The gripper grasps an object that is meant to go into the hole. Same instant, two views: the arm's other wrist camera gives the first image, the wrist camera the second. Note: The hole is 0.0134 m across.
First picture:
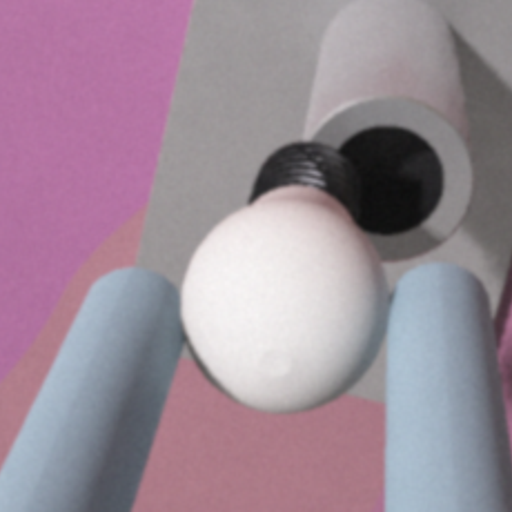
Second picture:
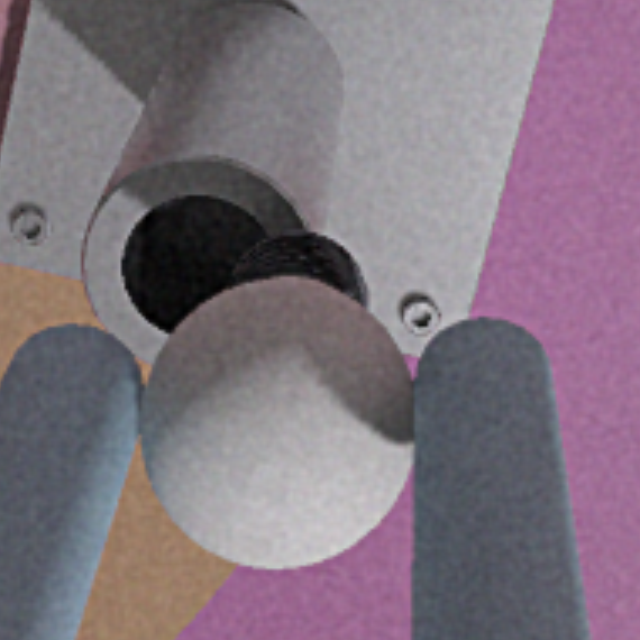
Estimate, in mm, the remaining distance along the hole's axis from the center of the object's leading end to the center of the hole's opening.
3.8 mm
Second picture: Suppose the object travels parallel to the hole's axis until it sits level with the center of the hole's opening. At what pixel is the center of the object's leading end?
[300, 276]
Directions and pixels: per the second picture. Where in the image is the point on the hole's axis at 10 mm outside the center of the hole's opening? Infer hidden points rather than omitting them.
[184, 319]
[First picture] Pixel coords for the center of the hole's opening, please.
[386, 180]
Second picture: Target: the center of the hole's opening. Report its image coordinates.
[199, 268]
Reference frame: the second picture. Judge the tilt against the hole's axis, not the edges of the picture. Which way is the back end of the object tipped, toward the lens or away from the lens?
Toward the lens
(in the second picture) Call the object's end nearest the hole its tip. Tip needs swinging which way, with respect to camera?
Toward the camera.
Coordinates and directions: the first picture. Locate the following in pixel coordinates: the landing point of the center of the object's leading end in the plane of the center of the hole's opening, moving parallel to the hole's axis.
[310, 174]
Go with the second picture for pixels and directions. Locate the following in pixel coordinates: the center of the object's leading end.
[297, 295]
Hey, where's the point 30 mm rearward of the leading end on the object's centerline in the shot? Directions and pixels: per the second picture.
[274, 454]
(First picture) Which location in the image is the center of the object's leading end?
[307, 187]
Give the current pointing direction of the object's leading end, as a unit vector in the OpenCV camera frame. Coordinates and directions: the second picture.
[-0.03, -0.14, 0.99]
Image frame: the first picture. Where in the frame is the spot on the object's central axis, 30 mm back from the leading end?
[280, 335]
